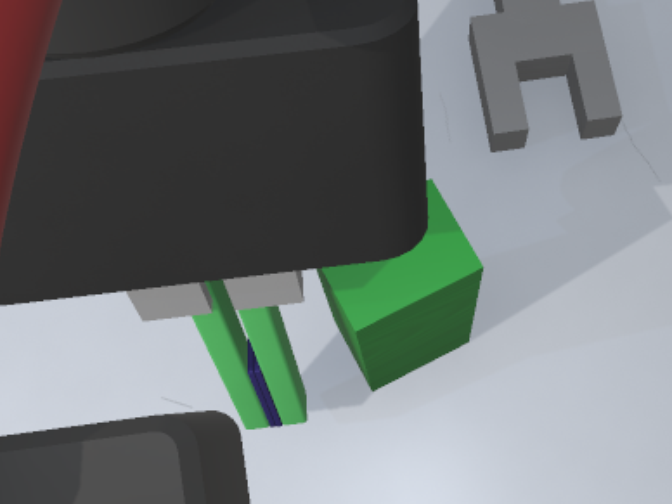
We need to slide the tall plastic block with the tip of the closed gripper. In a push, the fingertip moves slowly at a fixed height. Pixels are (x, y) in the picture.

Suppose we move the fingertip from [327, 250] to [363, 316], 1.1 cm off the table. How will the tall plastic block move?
It slides, and turns counterclockwise by about 15° (seen from above).
